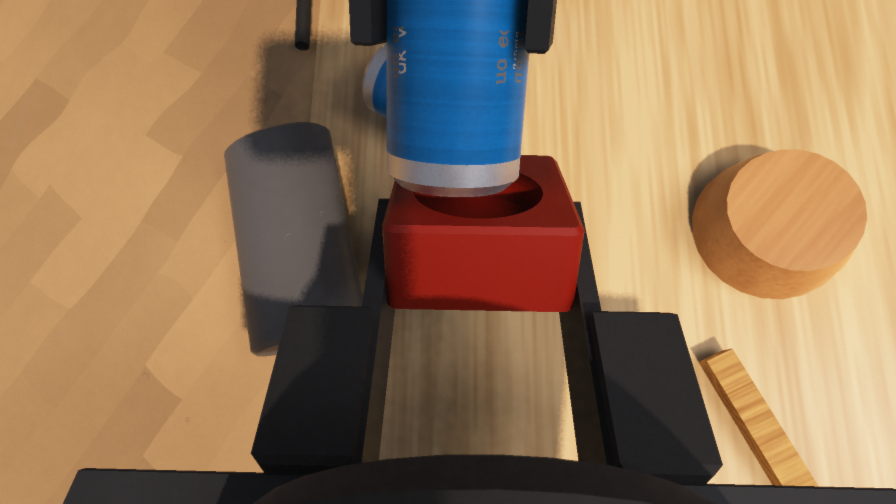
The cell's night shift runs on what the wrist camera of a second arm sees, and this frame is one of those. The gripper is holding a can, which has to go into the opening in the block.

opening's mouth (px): [477, 189]
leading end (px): [452, 183]
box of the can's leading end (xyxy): [398, 171, 505, 197]
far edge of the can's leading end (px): [453, 171]
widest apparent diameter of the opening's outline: 130 px
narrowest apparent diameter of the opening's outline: 52 px
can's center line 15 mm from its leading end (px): [456, 92]
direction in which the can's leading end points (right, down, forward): [-0.04, 0.93, 0.35]
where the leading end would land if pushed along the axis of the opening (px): [452, 201]

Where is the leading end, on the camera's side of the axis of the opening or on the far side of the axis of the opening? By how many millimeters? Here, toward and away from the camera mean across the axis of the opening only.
5.3 mm to the camera's side

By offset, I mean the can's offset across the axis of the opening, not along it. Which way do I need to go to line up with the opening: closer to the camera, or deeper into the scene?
Deeper into the scene.

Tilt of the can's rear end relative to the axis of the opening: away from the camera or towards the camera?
away

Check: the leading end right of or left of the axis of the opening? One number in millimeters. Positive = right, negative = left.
-4.5

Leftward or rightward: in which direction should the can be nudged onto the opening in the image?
Rightward

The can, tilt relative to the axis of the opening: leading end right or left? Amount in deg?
1° left
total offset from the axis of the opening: 6.9 mm
